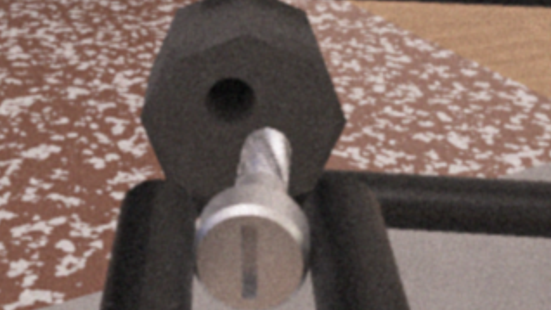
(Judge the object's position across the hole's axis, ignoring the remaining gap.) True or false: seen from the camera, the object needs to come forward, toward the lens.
True
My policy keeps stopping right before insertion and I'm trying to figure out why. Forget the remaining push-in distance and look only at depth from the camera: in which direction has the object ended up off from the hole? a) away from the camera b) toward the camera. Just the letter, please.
a
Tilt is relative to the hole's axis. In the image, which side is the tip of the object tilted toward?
Right
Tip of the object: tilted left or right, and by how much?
Right by 6°
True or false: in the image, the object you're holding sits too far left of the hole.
False
